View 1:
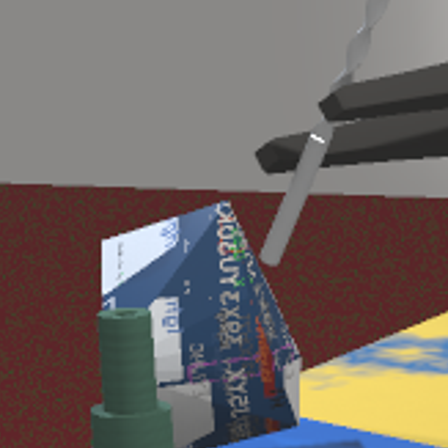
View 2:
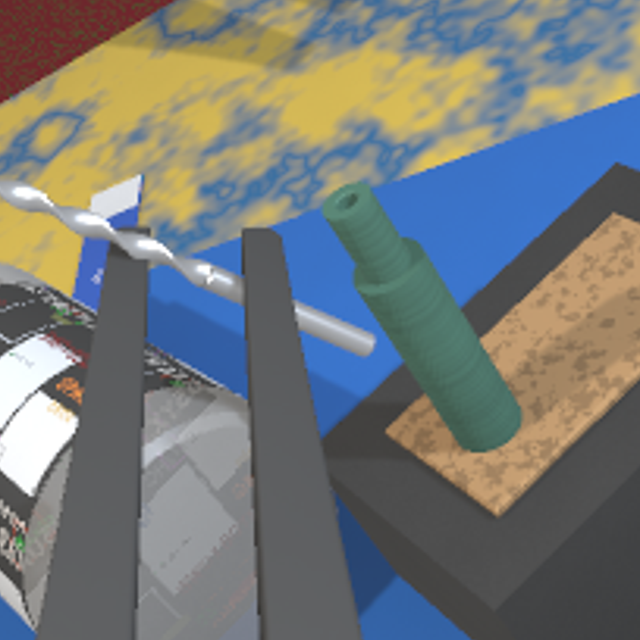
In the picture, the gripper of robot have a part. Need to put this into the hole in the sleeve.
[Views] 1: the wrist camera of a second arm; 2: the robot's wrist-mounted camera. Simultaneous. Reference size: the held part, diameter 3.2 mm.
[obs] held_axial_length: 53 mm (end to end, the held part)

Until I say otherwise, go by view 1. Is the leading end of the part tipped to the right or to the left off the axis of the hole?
Left
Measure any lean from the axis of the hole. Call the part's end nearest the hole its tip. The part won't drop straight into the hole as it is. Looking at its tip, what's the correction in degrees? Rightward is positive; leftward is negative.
+23°
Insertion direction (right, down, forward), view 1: [0.07, 1.00, -0.01]
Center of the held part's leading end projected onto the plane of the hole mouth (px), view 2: (377, 356)
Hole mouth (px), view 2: (346, 200)
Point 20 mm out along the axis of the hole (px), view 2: (283, 101)
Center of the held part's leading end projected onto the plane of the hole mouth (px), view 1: (269, 273)
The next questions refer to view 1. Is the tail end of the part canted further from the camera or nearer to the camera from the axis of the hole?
Nearer
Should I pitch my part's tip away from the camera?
No.
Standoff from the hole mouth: 2.1 mm
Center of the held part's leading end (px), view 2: (370, 346)
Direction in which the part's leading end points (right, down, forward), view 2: [0.87, 0.40, 0.28]
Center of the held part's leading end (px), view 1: (268, 260)
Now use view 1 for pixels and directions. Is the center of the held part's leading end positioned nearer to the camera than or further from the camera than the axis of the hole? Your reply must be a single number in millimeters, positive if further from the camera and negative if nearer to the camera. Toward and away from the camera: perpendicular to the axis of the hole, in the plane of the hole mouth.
27.4
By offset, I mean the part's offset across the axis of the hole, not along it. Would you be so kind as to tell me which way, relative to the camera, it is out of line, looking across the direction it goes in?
Away from the camera
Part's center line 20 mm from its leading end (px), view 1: (312, 157)
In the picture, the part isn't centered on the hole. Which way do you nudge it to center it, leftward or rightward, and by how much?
Leftward, 22.8 mm
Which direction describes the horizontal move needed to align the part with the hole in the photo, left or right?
Left
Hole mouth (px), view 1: (124, 312)
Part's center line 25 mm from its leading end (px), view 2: (198, 272)
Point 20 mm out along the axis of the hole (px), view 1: (115, 179)
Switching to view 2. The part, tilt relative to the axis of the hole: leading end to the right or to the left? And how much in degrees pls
Right, 30°
